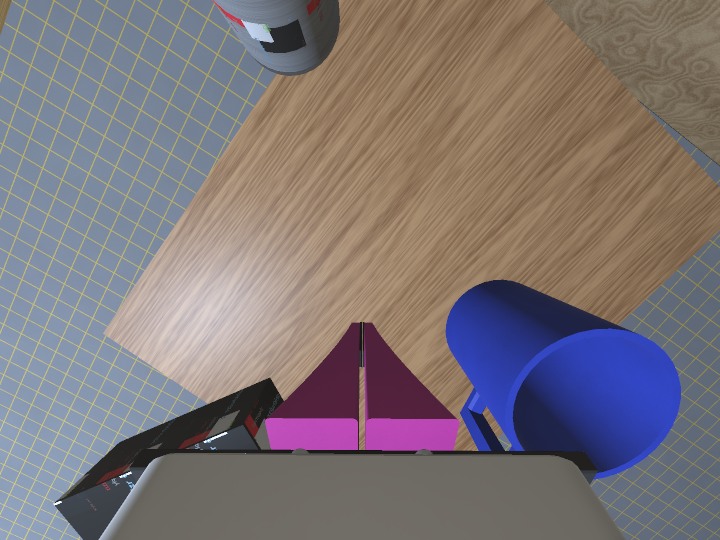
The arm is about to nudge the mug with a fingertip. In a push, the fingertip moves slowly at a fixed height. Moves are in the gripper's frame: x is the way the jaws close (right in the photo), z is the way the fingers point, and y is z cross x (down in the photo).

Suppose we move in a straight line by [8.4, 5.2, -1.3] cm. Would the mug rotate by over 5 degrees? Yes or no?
Yes

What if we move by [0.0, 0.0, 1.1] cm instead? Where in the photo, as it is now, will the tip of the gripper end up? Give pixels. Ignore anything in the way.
[362, 317]

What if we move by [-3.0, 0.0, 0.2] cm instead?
[306, 326]

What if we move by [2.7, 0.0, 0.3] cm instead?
[412, 326]

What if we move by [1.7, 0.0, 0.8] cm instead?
[393, 320]
